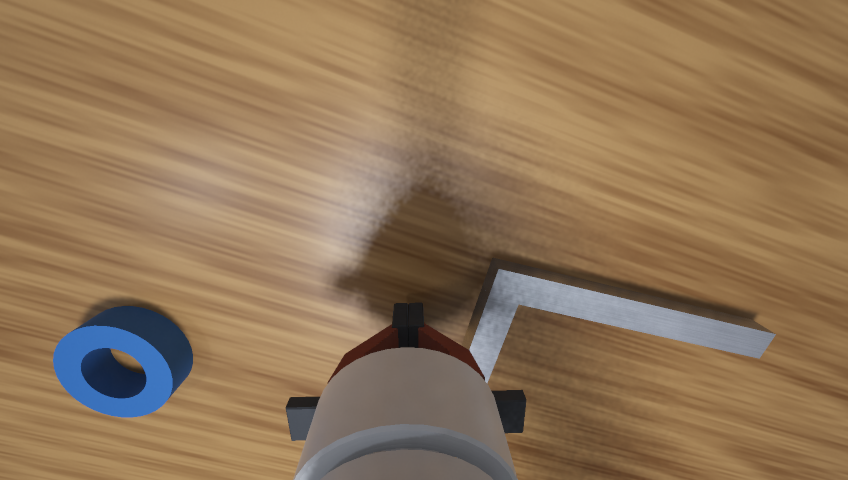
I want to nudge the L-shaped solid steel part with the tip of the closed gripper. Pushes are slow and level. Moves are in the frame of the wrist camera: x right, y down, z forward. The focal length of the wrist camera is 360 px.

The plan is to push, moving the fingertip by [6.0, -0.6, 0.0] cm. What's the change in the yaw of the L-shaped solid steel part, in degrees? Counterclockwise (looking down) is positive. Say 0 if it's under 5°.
0

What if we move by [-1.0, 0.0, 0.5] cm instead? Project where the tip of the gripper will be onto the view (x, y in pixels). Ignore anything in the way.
[392, 322]

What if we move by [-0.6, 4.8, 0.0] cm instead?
[397, 413]

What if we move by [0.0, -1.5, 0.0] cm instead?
[409, 297]
